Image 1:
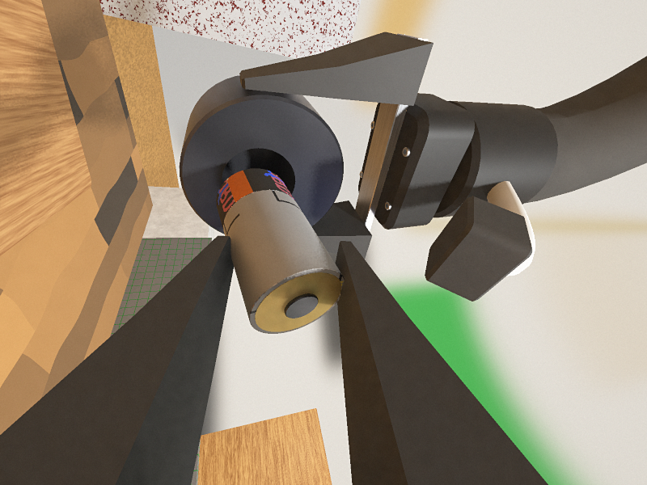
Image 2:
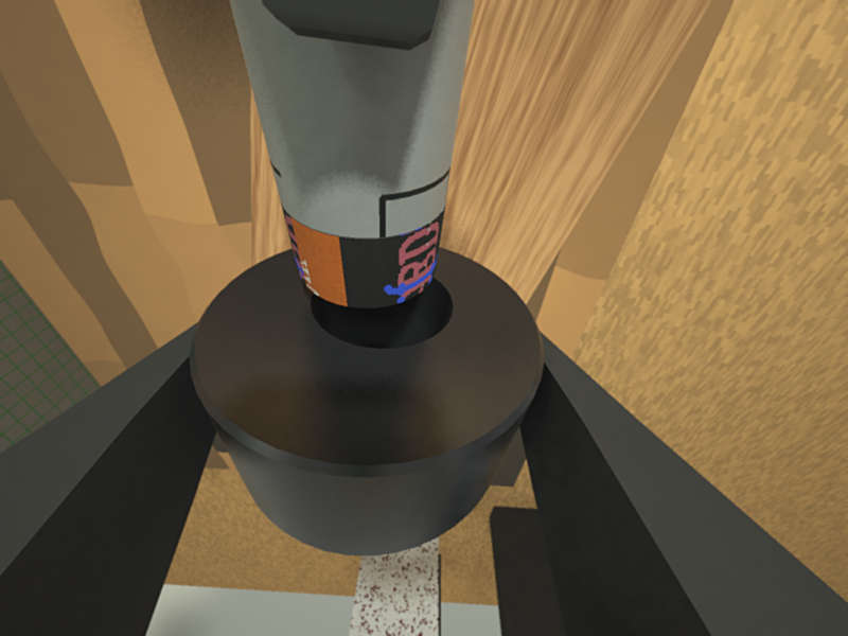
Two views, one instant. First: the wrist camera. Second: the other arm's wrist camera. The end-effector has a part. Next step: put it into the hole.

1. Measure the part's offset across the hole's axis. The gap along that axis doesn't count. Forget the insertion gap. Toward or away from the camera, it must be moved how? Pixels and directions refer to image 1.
Toward the camera
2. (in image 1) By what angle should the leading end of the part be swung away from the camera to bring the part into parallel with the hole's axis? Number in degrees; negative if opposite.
2.2
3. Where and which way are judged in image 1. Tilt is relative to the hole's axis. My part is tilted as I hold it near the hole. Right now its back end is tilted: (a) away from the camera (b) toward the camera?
a
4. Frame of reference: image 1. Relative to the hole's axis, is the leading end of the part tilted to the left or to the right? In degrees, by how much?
8.5° left
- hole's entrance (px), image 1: (260, 183)
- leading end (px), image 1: (253, 200)
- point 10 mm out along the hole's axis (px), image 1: (262, 194)
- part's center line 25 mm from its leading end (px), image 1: (268, 233)
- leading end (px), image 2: (368, 259)
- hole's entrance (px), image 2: (383, 299)
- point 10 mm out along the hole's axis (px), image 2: (384, 264)
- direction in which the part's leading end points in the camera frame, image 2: [-0.08, 0.66, 0.75]
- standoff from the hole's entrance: 8.5 mm
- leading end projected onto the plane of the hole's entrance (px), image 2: (369, 288)
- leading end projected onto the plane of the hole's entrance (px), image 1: (251, 190)
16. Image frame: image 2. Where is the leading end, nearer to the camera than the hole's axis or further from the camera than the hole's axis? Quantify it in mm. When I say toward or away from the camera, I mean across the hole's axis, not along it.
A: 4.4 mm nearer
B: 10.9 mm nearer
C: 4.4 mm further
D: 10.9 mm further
C
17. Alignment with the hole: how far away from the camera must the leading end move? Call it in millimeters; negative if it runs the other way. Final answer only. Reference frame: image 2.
-4.4
